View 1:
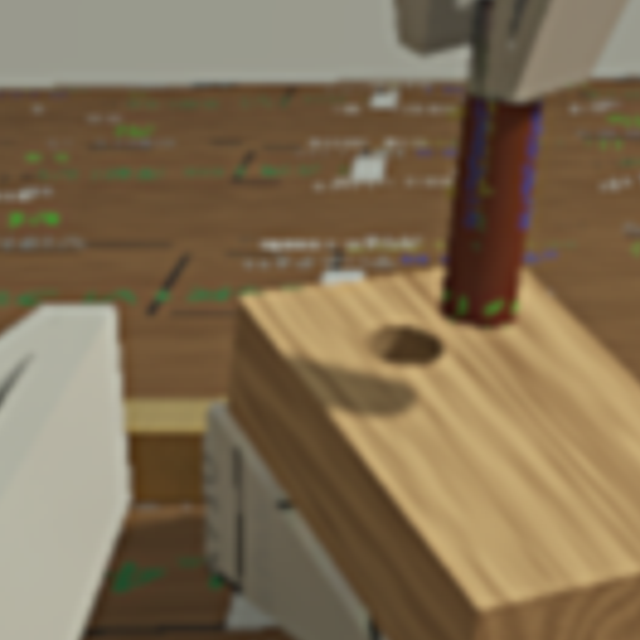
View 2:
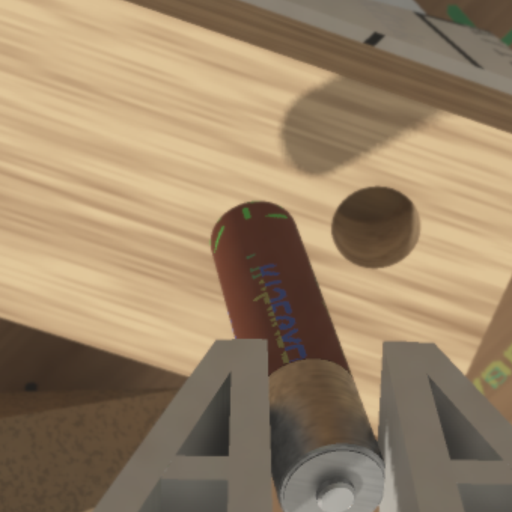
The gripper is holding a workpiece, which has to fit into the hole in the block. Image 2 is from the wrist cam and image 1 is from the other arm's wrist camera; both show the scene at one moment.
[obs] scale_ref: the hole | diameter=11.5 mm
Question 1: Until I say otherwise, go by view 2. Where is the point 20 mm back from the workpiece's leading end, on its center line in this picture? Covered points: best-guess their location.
[285, 337]

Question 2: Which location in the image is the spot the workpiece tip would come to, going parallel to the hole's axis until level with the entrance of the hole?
[253, 193]

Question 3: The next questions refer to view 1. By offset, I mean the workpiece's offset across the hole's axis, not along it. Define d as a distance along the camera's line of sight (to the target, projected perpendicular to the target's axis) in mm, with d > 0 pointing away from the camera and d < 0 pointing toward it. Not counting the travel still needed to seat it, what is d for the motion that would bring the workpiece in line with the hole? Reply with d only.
13.6

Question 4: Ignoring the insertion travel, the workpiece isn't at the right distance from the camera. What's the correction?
Move it farther from the camera.

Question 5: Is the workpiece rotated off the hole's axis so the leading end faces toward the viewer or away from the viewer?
toward

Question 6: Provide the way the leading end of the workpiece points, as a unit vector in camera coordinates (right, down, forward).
[-0.13, 0.98, 0.15]

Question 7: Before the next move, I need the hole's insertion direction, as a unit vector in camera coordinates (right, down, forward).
[-0.17, 0.91, 0.37]

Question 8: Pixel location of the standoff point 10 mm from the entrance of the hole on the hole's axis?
[414, 284]

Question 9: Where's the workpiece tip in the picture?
[476, 318]

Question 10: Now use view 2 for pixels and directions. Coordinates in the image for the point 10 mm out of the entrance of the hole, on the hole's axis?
[382, 260]

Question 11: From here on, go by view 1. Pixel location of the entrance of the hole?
[404, 345]

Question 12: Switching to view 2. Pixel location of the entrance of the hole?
[376, 227]

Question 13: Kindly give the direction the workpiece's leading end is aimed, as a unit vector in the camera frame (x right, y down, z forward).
[-0.16, -0.49, 0.86]

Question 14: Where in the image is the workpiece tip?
[253, 237]

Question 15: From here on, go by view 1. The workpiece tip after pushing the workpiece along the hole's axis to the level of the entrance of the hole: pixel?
[462, 405]

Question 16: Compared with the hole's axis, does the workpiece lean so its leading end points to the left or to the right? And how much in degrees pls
right, 2°

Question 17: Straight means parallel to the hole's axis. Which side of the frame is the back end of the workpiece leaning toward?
Left

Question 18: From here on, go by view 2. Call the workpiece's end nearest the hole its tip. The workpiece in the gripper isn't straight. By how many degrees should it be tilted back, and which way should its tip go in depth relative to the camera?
10°, tip away from the camera

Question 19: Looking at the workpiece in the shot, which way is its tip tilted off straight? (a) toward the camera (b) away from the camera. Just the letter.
a
